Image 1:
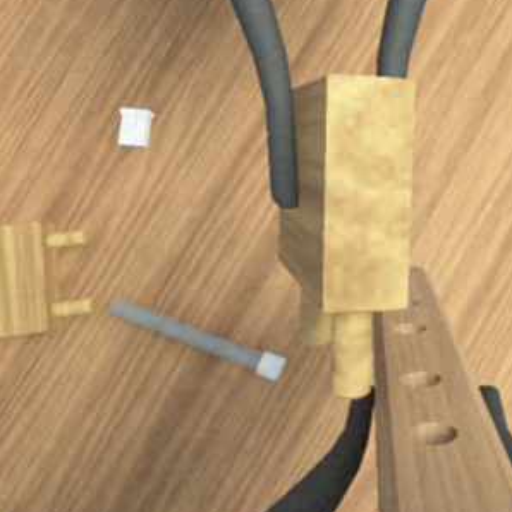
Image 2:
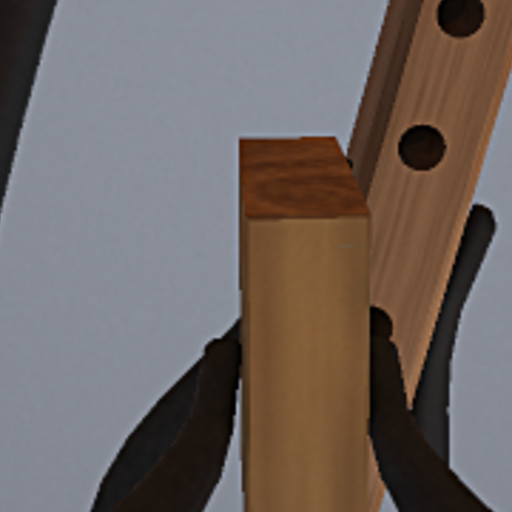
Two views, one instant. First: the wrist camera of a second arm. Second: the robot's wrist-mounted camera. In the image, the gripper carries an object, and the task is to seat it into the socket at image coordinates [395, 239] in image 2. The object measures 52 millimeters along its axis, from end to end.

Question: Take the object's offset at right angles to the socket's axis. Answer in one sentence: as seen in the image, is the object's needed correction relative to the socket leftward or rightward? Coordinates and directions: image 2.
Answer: Its needed correction is rightward.
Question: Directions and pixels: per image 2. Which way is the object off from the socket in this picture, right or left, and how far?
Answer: Left, 18 mm
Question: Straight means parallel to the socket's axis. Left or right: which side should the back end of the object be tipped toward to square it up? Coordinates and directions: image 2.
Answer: Left
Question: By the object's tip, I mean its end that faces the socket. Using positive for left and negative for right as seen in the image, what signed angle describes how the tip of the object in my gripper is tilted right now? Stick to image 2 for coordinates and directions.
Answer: 3°
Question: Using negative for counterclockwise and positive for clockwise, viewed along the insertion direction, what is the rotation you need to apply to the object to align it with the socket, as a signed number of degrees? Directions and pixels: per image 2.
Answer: +15°
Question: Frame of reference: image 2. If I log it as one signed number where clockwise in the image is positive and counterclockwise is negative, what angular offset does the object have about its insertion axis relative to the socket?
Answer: -15°
